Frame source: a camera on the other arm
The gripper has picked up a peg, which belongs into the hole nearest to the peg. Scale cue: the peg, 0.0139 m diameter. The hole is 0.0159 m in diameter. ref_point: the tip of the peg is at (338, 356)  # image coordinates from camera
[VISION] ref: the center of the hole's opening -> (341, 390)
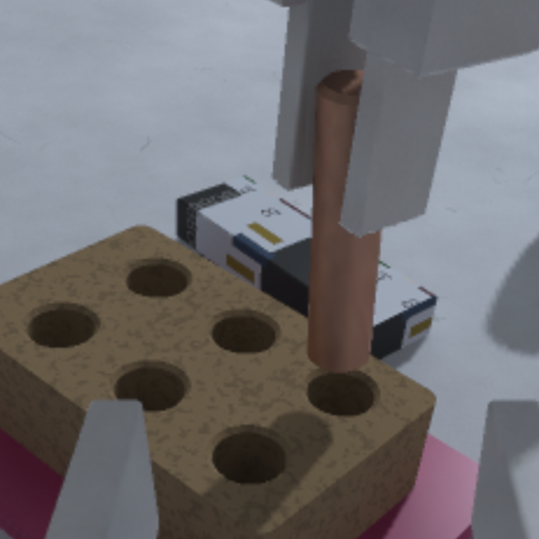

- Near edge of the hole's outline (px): (337, 412)
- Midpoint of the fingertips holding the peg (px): (347, 199)
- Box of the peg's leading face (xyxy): [312, 341, 364, 372]
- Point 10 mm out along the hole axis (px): (346, 355)
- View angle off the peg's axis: 53°
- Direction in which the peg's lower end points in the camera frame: [-0.04, 0.70, 0.71]
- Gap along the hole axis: 10.9 mm
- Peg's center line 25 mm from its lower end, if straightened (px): (353, 257)
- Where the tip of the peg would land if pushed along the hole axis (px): (332, 394)
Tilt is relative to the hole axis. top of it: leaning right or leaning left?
left
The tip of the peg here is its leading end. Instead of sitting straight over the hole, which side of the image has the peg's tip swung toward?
Right
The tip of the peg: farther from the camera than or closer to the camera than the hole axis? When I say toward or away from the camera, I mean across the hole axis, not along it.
Closer
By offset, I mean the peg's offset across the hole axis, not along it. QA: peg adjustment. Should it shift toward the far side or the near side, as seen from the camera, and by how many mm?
Far side, 2.1 mm
